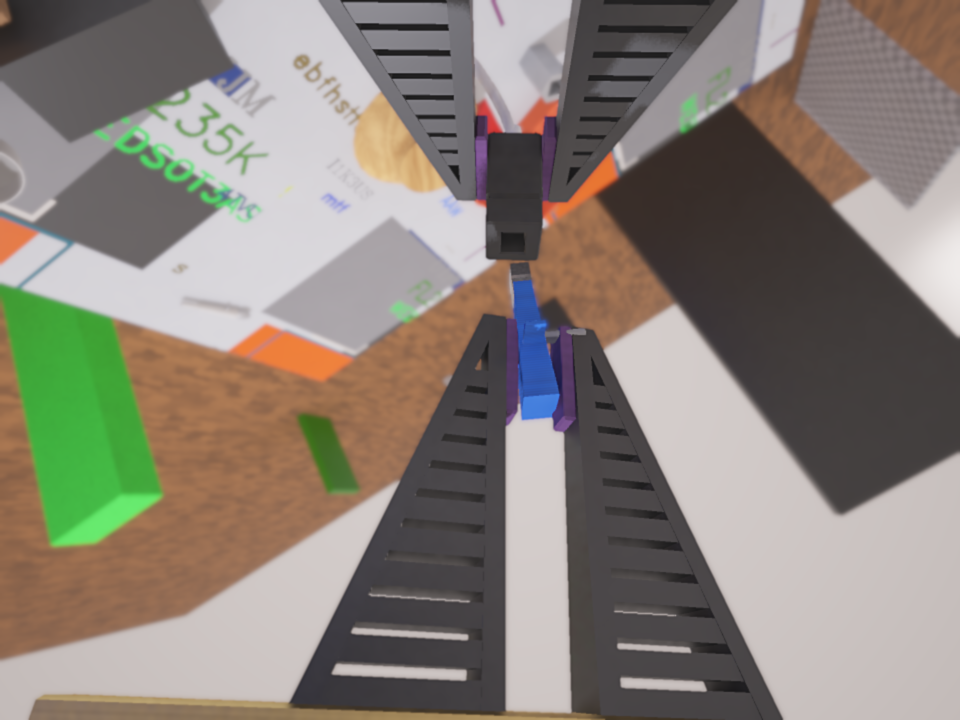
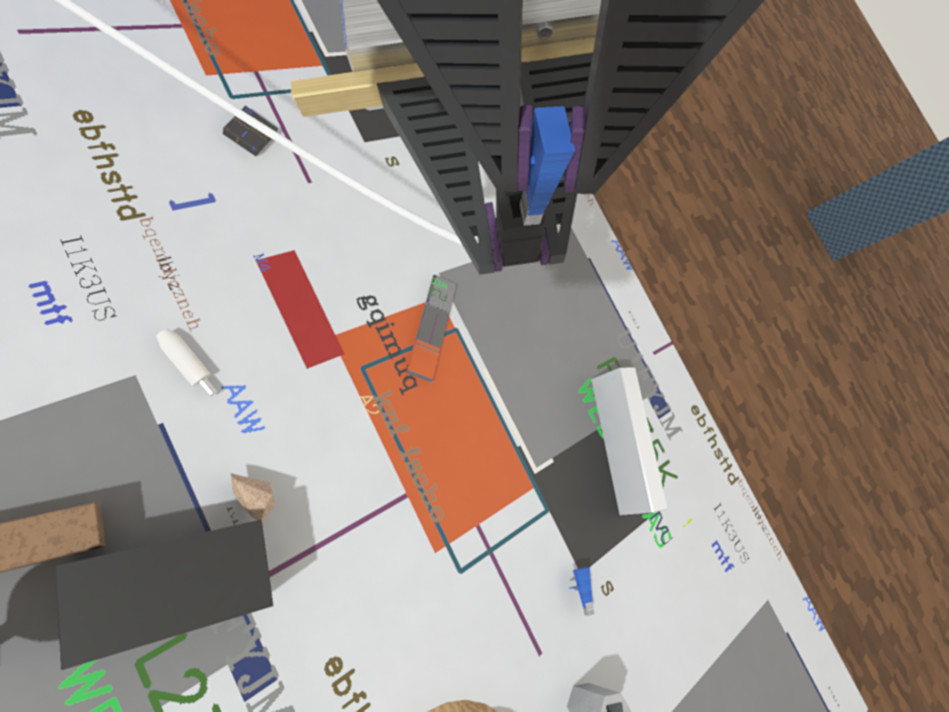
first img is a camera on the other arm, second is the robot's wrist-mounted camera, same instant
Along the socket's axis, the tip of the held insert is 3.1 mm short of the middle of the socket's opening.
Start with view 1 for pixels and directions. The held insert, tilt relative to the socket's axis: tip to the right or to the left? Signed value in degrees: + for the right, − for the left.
-7

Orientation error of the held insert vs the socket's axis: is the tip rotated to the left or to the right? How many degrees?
Left, 7 degrees

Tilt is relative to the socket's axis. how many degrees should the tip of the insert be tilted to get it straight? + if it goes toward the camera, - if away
+3°

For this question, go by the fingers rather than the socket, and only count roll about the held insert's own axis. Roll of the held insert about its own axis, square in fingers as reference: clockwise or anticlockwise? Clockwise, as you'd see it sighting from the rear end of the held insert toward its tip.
Anticlockwise

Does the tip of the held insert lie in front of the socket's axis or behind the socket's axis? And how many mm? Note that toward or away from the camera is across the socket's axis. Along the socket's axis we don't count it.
Behind, 4.9 mm

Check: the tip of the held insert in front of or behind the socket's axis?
Behind
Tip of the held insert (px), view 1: (518, 270)
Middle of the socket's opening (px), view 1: (512, 243)
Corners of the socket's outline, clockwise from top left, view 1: (501, 233), (526, 233), (524, 253), (500, 253)
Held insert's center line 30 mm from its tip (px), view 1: (539, 407)
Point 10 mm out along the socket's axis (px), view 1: (512, 287)
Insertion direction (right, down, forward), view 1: [0.03, -0.91, 0.42]
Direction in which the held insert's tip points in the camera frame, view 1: [-0.09, -0.88, 0.47]
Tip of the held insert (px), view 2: (529, 214)
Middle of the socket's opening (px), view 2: (520, 204)
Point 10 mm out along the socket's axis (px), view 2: (522, 183)
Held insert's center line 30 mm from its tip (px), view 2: (554, 129)
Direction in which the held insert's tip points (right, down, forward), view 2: [-0.07, 0.35, 0.93]
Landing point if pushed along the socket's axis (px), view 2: (528, 221)
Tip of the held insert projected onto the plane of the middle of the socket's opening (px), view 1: (518, 257)
